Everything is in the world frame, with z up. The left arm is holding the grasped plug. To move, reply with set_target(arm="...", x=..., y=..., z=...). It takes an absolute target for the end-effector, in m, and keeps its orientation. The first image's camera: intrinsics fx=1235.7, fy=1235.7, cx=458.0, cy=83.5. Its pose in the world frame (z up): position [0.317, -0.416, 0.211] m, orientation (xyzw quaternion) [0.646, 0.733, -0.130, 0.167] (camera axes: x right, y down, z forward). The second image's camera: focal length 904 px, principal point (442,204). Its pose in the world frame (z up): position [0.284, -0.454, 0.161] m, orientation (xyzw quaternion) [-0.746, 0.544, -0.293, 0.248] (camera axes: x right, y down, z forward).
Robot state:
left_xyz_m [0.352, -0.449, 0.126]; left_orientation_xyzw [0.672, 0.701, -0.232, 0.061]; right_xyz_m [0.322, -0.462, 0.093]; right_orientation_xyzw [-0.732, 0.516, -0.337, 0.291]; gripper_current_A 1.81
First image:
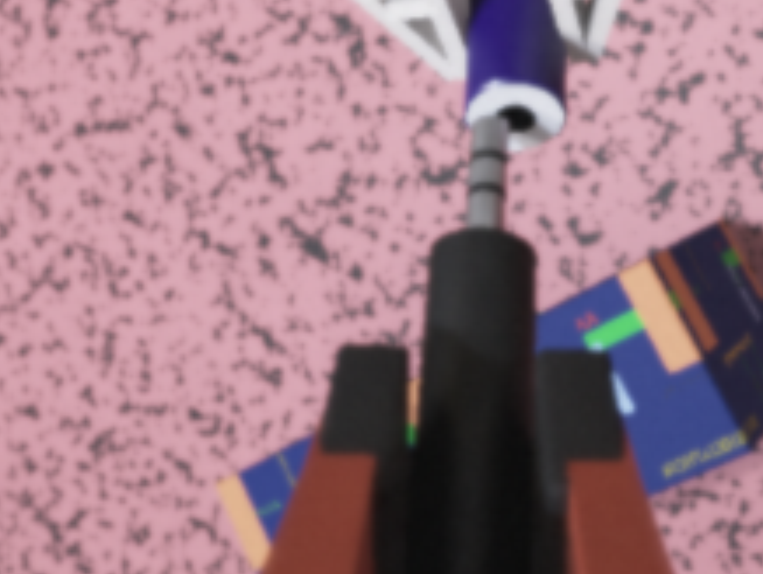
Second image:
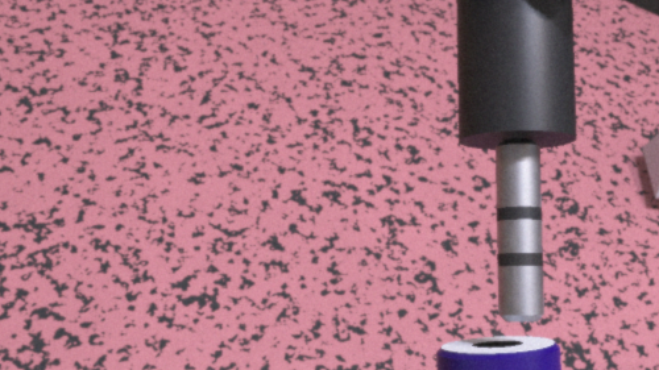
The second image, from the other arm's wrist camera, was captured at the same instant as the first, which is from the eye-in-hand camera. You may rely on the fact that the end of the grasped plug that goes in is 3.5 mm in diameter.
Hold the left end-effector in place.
set_target(arm="left", x=0.352, y=-0.449, z=0.126)

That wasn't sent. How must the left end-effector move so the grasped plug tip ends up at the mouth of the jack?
set_target(arm="left", x=0.352, y=-0.448, z=0.123)
